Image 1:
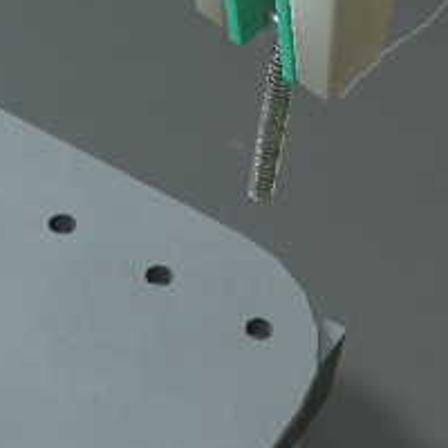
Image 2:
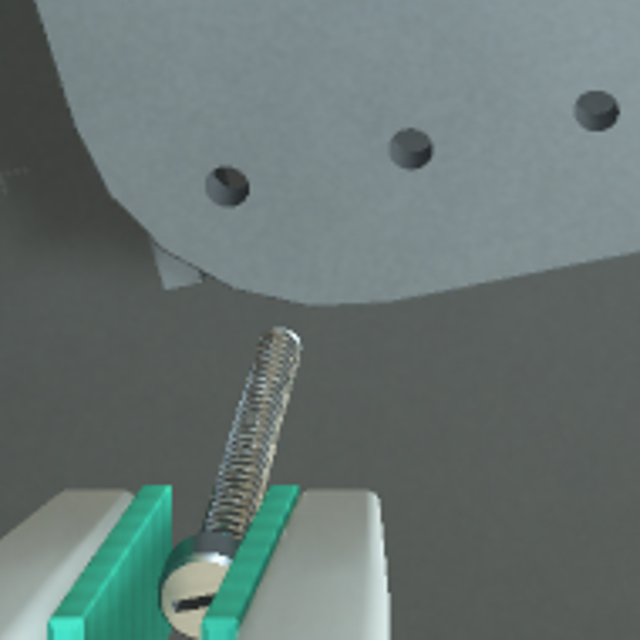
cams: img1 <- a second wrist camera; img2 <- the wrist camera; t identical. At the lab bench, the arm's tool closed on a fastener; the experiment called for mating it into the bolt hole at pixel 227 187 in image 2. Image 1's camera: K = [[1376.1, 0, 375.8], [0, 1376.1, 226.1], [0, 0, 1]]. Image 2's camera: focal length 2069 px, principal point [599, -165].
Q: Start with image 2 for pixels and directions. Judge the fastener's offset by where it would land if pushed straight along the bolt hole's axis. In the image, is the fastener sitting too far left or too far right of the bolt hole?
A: Right
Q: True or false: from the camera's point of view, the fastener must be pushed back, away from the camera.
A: False
